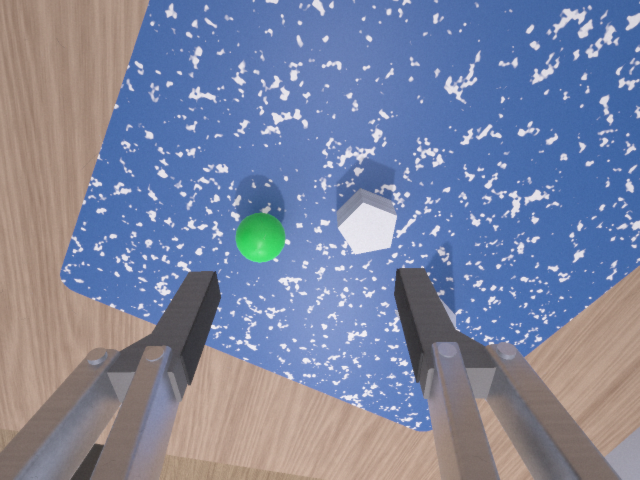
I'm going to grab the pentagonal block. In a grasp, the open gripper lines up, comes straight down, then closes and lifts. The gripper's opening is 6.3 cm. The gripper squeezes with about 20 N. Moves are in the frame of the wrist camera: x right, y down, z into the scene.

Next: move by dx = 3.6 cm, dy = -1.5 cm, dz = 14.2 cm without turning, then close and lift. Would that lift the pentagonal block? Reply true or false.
true

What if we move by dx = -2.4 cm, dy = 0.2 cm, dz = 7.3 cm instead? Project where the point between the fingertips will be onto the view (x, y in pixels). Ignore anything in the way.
(266, 272)

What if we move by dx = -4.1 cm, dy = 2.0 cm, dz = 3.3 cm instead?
(216, 319)

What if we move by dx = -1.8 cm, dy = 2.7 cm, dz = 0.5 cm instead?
(258, 354)

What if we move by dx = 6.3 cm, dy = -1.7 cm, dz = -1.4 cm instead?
(500, 234)

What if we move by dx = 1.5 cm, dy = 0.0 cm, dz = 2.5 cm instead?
(343, 276)

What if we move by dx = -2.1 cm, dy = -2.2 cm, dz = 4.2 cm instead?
(264, 226)

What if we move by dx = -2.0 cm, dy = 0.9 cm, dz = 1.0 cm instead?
(256, 302)

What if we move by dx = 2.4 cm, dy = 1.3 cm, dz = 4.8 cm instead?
(359, 298)
